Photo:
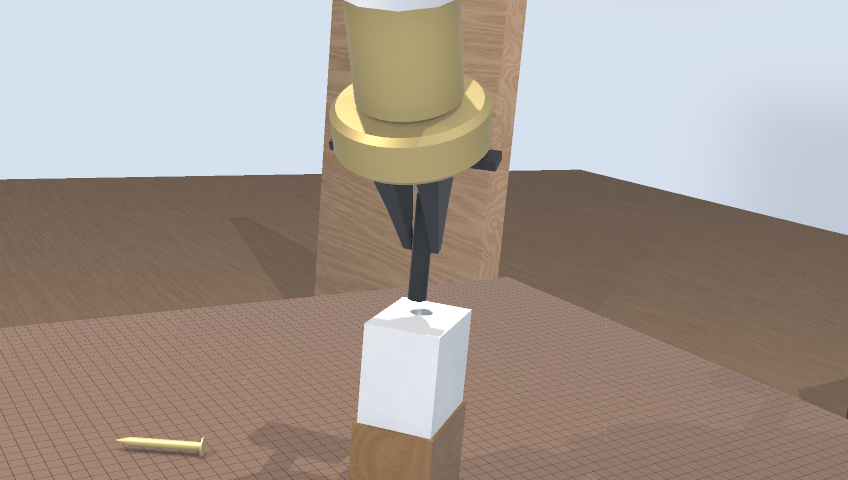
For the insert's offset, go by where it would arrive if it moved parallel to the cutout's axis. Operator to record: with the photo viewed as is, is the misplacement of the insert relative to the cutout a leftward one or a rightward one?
Leftward

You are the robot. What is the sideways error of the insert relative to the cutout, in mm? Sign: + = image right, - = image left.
-3.2 mm
